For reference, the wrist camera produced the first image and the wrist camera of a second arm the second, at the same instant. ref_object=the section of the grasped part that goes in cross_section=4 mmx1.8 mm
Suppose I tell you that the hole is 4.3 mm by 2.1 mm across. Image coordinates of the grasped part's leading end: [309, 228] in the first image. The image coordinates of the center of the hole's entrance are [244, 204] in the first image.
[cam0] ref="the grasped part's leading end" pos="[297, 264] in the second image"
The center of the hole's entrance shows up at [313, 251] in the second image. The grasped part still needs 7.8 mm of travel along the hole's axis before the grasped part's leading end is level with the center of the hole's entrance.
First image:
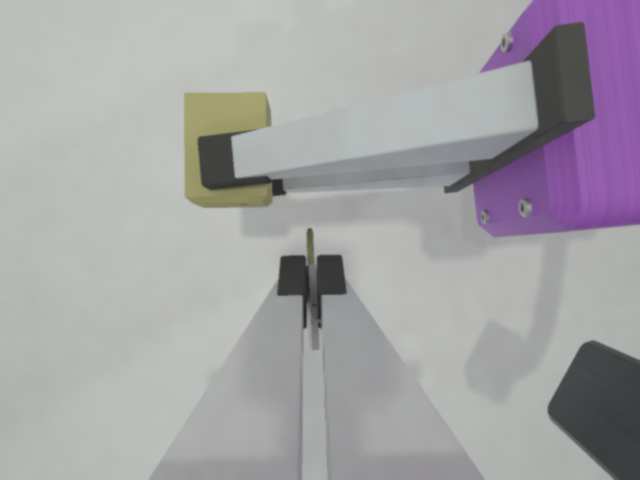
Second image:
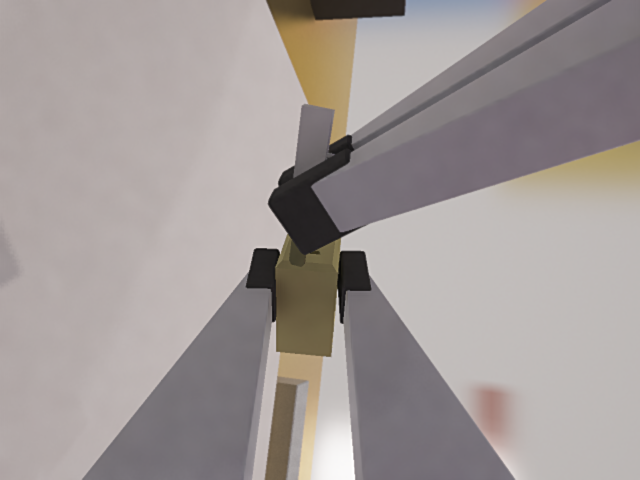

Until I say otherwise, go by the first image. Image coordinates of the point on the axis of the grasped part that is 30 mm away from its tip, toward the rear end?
[313, 323]

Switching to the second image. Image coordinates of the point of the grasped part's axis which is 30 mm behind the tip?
[313, 145]

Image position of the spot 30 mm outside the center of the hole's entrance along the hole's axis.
[317, 152]

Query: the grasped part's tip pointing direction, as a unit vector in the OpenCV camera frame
[-0.14, 0.86, 0.50]

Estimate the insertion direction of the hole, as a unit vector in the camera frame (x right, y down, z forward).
[-0.04, 0.88, 0.47]

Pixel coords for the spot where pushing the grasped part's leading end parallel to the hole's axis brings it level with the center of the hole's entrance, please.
[296, 290]

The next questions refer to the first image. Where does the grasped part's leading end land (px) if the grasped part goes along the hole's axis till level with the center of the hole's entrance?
[309, 204]

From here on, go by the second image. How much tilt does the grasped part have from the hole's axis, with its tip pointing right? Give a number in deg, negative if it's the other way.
-5

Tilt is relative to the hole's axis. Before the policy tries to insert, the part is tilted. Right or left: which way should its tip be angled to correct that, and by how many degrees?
Right, 5 degrees

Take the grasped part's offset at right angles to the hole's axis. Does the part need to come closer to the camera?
No.

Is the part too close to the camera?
Yes.

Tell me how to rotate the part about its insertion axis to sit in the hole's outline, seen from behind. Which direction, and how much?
Counterclockwise, 9 degrees

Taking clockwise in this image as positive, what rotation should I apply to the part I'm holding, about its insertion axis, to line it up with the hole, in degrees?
-9°

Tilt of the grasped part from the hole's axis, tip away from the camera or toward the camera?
Away

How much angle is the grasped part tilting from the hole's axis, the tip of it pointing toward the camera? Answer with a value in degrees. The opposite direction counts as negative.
-2

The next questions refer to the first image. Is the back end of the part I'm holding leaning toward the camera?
Yes.

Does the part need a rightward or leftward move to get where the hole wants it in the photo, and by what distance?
Leftward, 20.4 mm

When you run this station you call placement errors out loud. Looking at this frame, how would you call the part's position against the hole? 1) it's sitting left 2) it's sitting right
2
